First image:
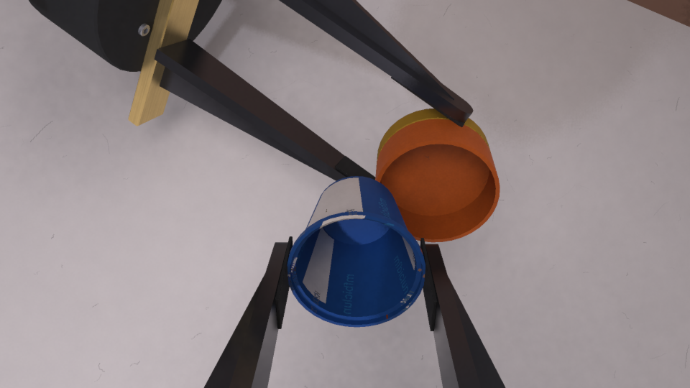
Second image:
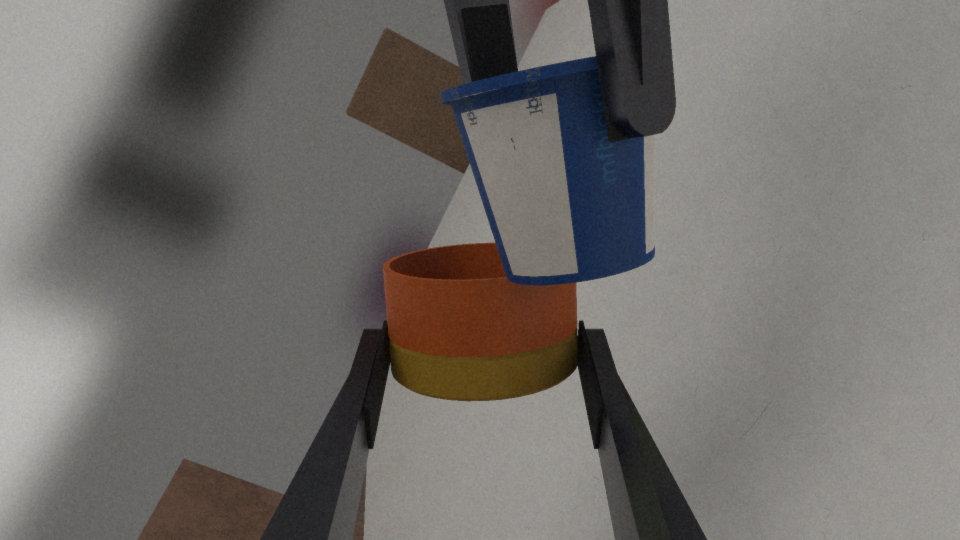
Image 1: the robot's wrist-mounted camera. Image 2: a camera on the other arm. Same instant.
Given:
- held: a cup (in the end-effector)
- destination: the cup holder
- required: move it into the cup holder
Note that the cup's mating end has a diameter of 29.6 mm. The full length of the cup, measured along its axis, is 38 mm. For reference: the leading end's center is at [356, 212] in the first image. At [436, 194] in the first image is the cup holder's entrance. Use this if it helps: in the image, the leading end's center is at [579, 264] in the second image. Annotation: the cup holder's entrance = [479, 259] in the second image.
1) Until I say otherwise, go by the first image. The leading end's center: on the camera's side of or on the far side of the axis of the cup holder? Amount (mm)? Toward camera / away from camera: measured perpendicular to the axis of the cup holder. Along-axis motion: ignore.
6.9 mm to the far side
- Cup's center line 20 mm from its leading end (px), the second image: [563, 165]
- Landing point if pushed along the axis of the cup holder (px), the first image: [357, 208]
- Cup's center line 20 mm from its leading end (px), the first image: [356, 242]
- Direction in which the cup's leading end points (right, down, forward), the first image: [0.02, -0.47, 0.88]
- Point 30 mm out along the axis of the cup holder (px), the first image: [441, 250]

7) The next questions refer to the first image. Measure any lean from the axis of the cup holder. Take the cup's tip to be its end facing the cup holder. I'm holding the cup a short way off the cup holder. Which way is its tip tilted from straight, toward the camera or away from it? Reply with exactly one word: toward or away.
away

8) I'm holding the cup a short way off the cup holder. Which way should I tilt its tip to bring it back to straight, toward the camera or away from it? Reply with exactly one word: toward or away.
toward
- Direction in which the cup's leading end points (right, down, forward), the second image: [0.18, 0.96, 0.20]
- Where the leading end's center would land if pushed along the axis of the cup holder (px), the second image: [579, 274]
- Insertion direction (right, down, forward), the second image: [0.05, 0.98, 0.21]
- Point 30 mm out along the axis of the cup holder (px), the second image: [472, 126]

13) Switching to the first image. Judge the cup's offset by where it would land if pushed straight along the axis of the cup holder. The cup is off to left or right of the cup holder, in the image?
Left

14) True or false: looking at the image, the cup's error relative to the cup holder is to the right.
False

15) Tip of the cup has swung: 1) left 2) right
1
